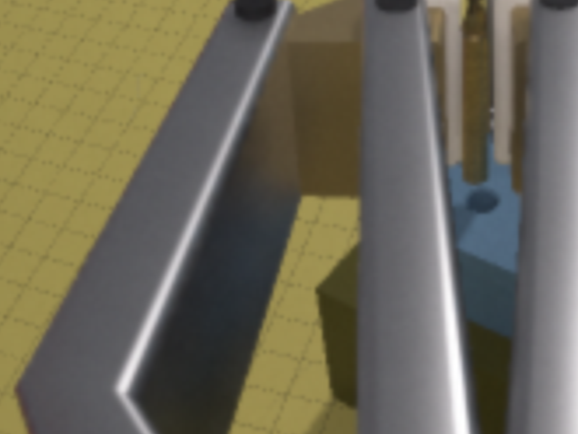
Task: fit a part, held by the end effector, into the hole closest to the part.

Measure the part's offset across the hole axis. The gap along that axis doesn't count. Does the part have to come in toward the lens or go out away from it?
in
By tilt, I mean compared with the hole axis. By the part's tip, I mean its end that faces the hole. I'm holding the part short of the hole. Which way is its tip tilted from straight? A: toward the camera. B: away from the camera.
A
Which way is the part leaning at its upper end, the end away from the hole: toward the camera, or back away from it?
Back away from it
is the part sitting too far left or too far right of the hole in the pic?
too far left
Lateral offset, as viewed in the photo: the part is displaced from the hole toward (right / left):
Left
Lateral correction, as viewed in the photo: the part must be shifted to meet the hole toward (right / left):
Right
